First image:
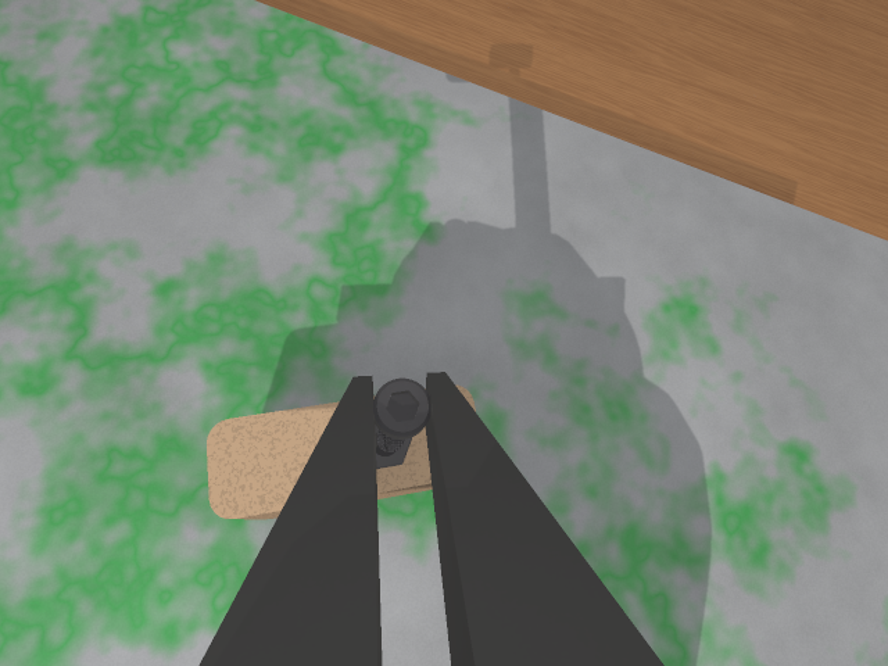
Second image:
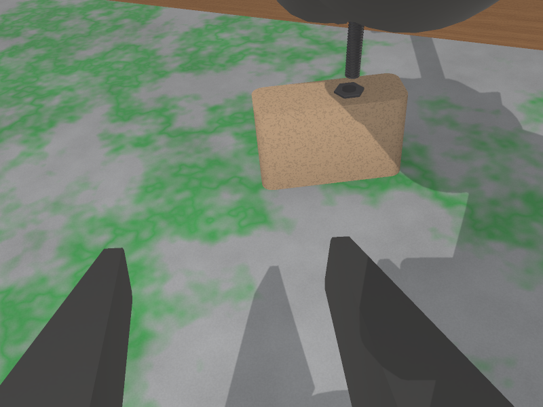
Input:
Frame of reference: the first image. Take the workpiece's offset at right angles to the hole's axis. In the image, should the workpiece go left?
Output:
Yes
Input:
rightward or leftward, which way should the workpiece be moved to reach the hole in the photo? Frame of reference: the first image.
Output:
leftward
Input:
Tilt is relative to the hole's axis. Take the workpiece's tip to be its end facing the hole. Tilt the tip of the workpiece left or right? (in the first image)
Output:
Right
